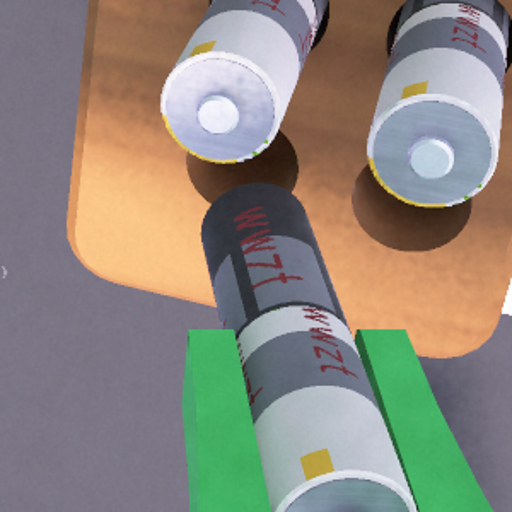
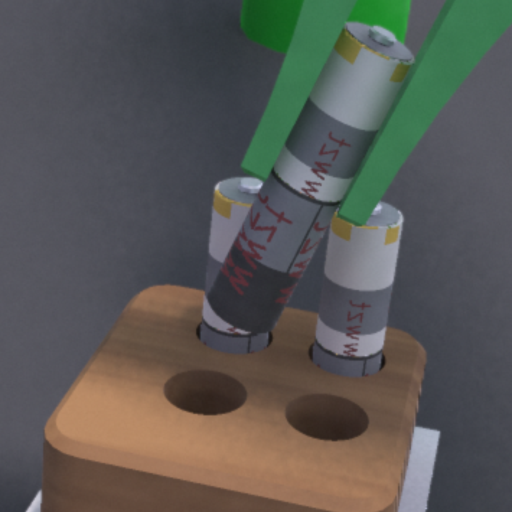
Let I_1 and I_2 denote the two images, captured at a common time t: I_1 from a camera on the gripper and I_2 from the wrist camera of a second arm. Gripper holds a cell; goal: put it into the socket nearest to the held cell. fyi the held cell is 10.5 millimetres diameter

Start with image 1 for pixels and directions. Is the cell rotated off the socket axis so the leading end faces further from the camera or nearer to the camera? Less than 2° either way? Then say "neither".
further
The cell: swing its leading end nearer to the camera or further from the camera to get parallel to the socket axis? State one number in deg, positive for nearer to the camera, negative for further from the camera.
6
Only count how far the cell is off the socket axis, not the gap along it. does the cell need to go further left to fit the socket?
yes
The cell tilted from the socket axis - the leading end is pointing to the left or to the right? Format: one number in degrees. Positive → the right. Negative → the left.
-18
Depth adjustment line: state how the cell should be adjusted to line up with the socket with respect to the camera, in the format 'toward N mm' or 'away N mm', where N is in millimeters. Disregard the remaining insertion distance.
away 1.3 mm
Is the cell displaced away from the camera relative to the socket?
No
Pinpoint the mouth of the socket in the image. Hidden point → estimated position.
(241, 165)
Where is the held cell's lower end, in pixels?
(253, 228)
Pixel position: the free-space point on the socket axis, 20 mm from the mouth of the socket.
(202, 258)
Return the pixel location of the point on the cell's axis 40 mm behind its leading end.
(333, 495)
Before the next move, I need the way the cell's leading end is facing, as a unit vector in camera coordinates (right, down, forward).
[0.00, -0.49, 0.87]
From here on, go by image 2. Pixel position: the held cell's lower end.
(240, 312)
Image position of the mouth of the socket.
(205, 391)
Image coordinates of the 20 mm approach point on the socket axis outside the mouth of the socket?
(217, 268)
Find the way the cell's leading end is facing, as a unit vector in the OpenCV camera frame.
[-0.42, 0.83, 0.37]
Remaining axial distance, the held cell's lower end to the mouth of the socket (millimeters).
13.5 mm
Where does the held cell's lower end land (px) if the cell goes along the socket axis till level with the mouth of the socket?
(231, 394)
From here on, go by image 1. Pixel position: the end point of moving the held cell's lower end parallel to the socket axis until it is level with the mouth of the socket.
(276, 167)
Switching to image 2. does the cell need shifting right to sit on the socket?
no
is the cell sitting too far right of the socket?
yes
